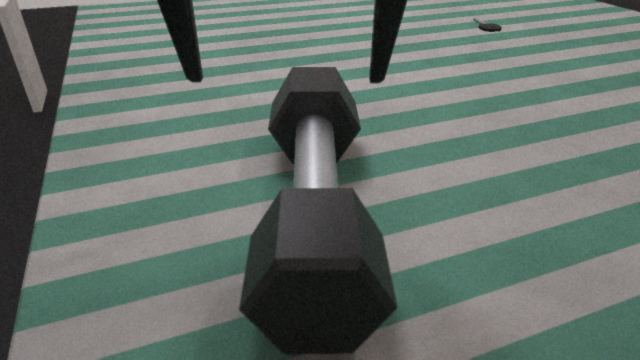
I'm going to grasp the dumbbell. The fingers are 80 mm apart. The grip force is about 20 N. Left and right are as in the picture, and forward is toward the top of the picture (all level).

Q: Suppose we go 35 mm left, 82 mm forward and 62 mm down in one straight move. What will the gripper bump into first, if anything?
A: The dumbbell
